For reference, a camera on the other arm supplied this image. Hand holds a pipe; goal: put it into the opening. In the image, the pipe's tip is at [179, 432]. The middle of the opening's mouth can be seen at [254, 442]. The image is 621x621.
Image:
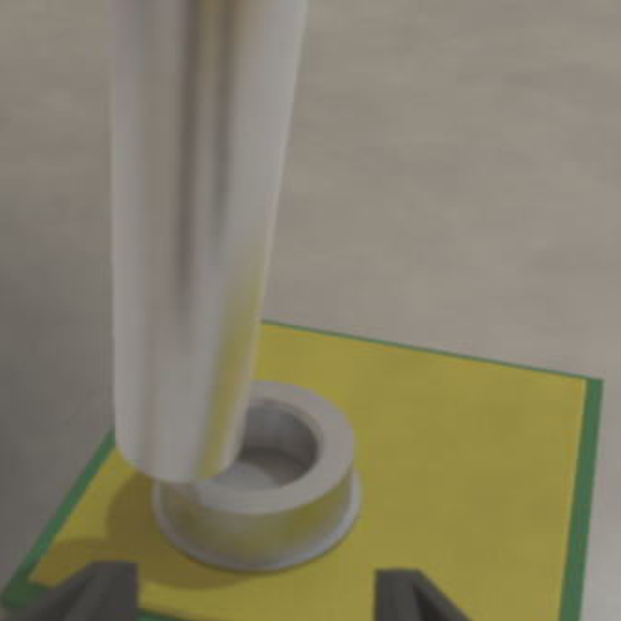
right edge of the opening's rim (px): [317, 437]
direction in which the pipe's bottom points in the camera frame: [-0.15, 0.62, 0.77]
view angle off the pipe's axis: 42°
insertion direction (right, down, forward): [-0.01, 0.71, 0.70]
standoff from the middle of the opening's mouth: 13.7 mm
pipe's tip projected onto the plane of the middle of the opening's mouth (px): [185, 485]
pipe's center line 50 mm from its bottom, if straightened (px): [151, 181]
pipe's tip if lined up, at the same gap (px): [252, 390]
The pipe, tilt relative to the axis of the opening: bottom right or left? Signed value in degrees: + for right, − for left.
-7
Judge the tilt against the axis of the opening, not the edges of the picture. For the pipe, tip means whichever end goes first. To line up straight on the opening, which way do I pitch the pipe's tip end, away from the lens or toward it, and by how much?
Toward the lens, 8°
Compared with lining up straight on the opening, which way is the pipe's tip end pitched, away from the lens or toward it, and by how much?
Away from the lens, 8°
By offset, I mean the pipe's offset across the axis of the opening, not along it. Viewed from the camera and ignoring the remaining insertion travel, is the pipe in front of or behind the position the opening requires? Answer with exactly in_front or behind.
in_front
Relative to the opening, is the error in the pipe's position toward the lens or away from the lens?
Toward the lens
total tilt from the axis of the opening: 11°
